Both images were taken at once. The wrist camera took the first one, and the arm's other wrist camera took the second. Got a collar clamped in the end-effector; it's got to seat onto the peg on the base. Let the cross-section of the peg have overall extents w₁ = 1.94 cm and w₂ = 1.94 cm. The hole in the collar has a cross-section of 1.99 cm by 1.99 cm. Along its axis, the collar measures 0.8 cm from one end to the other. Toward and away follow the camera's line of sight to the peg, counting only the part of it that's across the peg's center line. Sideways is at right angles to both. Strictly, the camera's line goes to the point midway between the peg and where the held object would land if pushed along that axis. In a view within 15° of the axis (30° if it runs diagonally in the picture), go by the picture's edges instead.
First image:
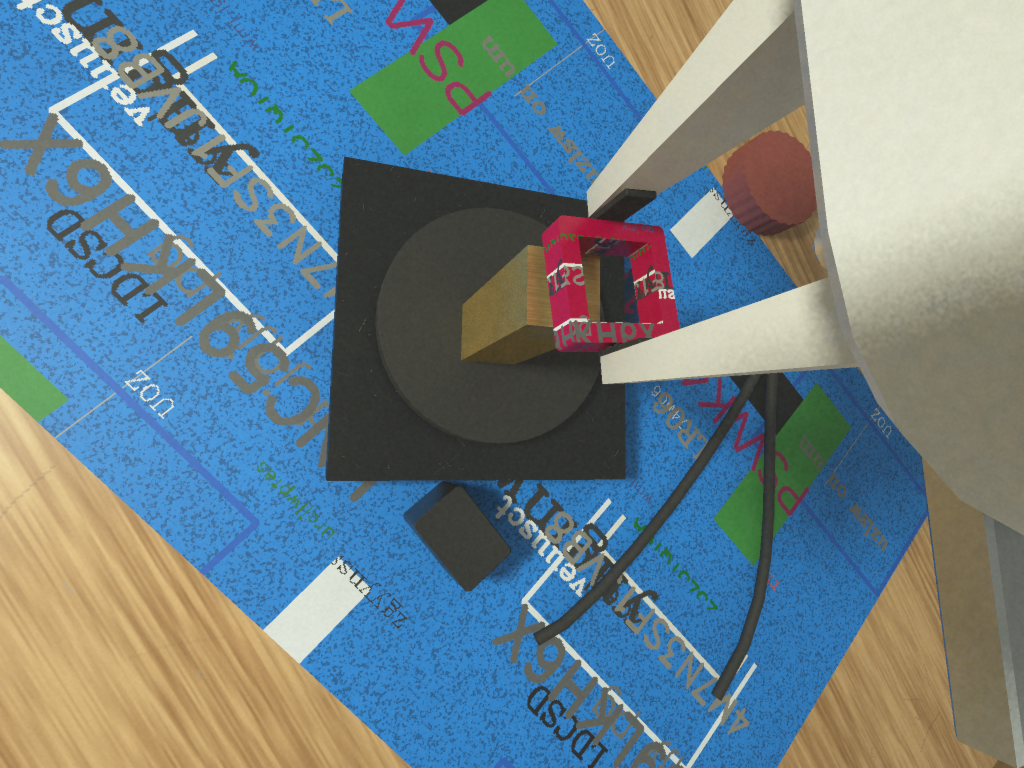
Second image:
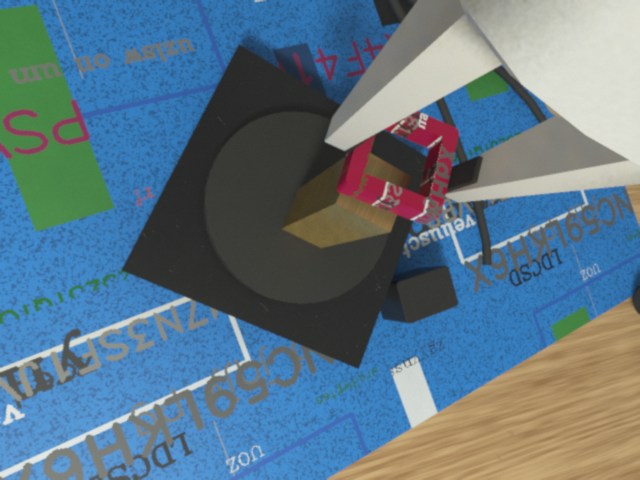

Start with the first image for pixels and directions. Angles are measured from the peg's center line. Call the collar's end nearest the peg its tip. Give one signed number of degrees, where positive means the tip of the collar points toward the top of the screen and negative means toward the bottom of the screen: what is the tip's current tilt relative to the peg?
-3.2

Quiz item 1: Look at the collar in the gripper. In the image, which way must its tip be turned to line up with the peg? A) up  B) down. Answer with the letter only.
A

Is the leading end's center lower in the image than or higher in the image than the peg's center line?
Lower

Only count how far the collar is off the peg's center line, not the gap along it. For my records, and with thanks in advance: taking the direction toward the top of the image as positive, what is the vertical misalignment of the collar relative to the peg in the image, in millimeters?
-5 mm

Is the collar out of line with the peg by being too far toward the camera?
No

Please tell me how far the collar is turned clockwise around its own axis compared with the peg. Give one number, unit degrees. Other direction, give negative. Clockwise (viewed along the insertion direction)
-5.3

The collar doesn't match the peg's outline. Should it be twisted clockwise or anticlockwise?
clockwise

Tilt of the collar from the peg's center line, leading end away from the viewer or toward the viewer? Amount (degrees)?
Toward, 6.4 degrees
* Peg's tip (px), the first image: (564, 288)
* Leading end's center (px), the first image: (601, 293)
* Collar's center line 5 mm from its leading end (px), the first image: (613, 285)
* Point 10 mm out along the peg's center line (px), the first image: (583, 277)
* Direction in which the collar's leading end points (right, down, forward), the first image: [-0.40, 0.20, 0.90]
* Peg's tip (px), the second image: (374, 189)
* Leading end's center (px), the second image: (392, 165)
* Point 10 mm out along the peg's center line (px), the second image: (391, 182)
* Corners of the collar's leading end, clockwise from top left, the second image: (360, 105), (445, 140), (425, 226), (335, 191)
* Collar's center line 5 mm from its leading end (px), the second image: (400, 158)
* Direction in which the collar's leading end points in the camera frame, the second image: [-0.27, 0.20, 0.94]
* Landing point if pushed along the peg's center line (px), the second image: (387, 168)
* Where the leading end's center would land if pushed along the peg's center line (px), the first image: (594, 296)

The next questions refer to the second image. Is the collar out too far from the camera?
Yes
